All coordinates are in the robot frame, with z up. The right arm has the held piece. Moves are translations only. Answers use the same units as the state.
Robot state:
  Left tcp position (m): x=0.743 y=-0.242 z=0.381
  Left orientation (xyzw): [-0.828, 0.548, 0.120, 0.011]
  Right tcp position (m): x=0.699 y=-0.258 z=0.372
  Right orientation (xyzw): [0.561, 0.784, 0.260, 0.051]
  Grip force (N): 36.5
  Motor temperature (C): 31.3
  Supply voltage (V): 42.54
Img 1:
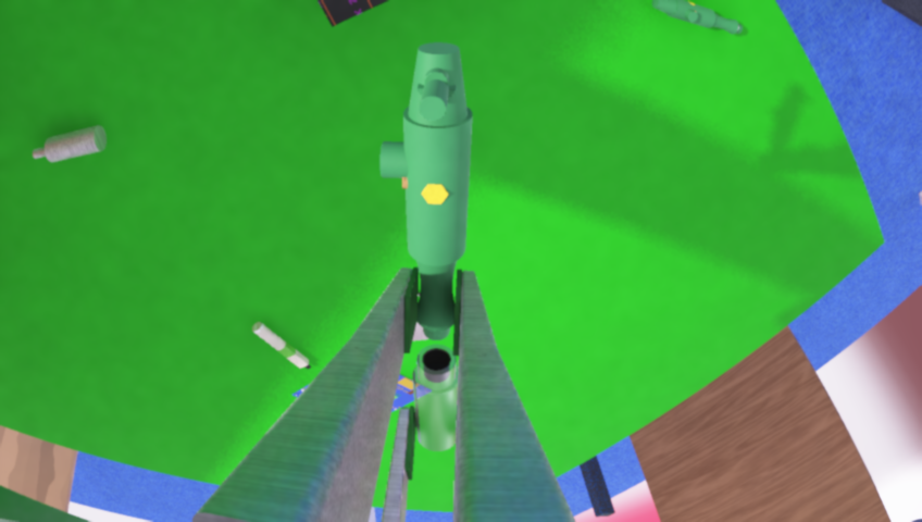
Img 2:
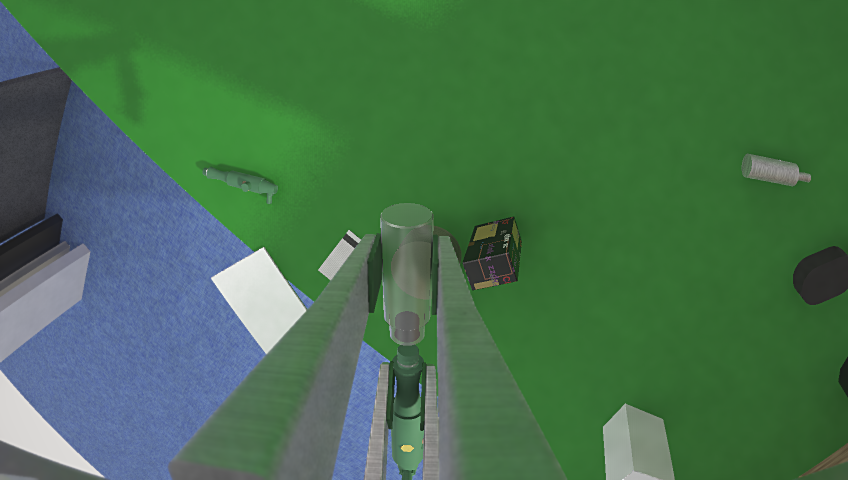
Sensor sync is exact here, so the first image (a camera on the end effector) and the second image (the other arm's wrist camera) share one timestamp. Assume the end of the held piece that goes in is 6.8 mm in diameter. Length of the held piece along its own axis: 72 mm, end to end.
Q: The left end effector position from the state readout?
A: x=0.743 y=-0.242 z=0.381
